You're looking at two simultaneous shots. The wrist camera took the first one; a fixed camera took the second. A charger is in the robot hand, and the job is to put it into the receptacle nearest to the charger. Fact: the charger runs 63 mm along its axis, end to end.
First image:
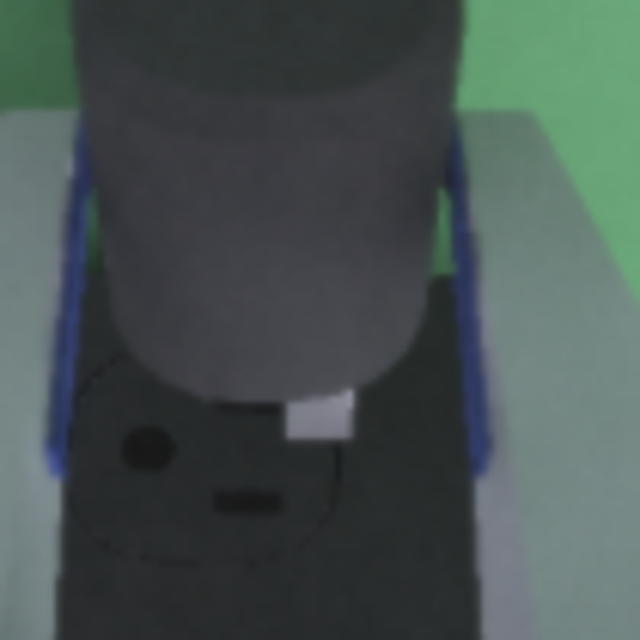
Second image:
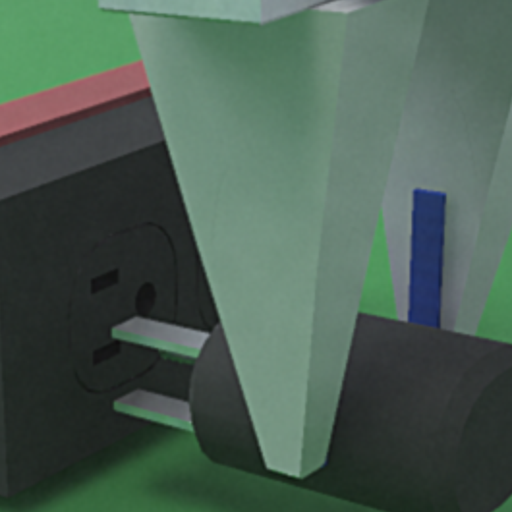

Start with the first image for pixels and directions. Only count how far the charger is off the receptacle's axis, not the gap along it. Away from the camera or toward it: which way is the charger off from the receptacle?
away

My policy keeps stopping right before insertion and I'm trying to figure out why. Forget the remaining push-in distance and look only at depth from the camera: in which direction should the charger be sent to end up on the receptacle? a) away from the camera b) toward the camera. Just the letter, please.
b

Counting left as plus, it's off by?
-7 mm
